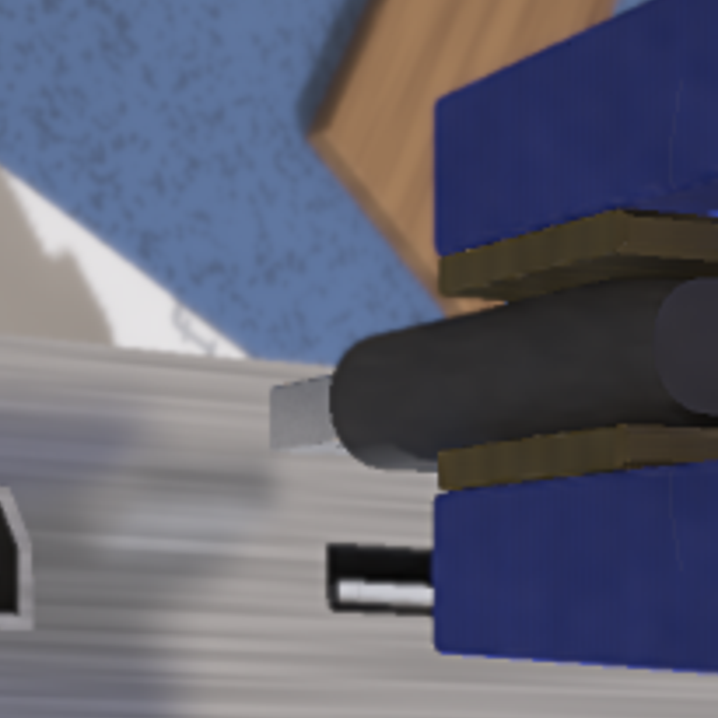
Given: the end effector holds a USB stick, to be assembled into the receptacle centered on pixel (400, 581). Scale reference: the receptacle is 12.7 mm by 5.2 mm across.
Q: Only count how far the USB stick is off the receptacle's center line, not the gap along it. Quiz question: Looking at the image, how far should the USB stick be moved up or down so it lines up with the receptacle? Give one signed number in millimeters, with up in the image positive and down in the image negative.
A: -12.1 mm
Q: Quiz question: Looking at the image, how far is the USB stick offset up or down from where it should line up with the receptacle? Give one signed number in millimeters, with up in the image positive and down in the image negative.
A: +12.1 mm
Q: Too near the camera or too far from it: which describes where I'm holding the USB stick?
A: Too near the camera.
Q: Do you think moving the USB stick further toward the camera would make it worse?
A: Yes
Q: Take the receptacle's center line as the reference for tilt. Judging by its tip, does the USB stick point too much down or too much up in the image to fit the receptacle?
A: up
